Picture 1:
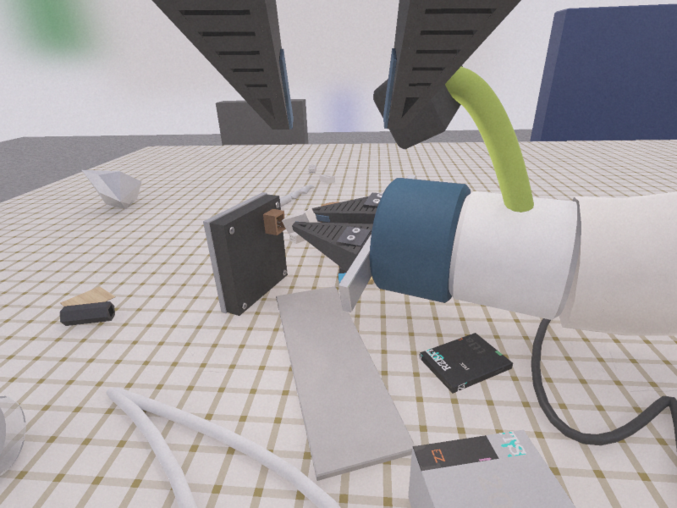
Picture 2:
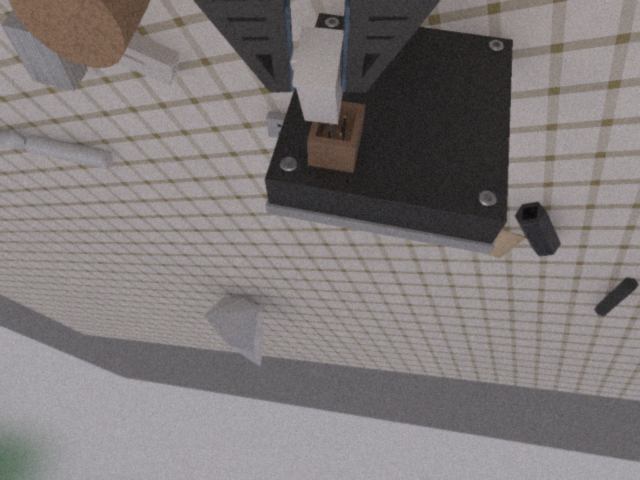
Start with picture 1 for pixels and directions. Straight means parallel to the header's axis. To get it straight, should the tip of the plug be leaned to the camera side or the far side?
Lean it 11° to the camera side.
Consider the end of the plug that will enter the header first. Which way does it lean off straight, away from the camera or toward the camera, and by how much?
Away from the camera, 11°
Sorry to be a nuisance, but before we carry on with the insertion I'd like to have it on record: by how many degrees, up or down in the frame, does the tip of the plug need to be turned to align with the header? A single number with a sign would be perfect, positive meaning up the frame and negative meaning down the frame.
+19°
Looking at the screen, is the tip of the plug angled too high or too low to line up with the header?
Too low
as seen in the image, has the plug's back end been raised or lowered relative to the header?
it's been raised.
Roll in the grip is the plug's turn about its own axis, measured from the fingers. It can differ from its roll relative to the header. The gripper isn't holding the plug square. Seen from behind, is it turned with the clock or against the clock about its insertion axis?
It's turned with the clock.
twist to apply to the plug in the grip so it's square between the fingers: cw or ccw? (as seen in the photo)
ccw
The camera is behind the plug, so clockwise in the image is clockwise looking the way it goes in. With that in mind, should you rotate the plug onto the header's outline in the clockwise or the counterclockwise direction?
Rotate it in the clockwise direction.
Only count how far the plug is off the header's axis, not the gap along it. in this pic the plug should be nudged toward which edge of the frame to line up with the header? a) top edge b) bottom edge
a
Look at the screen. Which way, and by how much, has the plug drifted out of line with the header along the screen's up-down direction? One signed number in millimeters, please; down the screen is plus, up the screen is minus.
+0.6 mm
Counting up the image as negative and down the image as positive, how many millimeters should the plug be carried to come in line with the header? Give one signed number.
-0.6 mm
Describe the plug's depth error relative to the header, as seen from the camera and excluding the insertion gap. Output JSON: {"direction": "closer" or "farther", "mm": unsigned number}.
{"direction": "farther", "mm": 4.6}
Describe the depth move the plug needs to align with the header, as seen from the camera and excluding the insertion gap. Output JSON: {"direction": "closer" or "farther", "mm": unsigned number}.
{"direction": "closer", "mm": 4.6}
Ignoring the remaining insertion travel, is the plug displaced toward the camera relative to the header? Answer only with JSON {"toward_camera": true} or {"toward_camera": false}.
{"toward_camera": false}
